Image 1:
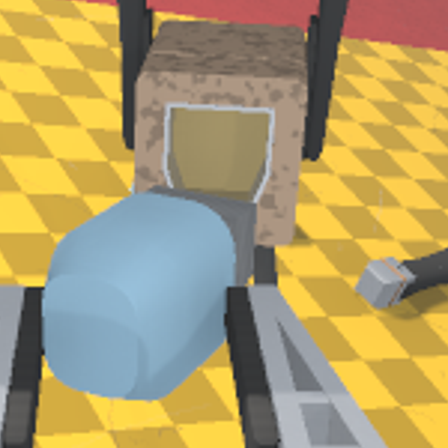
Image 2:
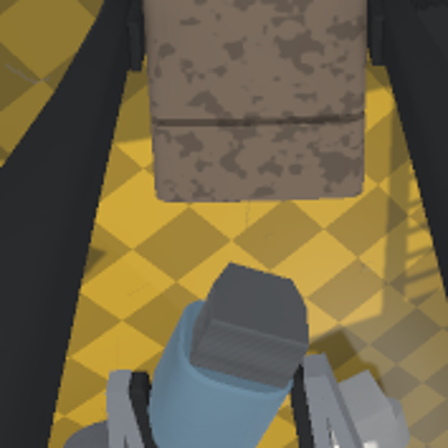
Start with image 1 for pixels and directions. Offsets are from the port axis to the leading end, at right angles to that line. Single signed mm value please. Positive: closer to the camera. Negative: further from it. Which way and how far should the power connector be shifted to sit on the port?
2
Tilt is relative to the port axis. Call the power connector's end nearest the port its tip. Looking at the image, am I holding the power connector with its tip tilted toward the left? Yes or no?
No
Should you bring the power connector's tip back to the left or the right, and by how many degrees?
The left, 22°
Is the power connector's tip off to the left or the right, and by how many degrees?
The right, 22°
